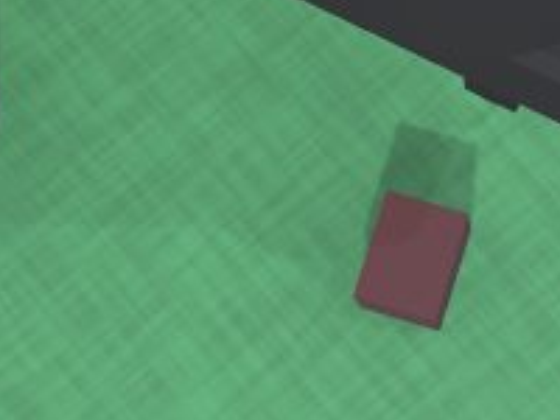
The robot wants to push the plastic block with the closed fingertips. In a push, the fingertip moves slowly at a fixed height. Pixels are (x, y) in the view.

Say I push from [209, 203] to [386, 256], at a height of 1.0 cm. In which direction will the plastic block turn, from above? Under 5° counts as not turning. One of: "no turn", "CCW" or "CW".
no turn
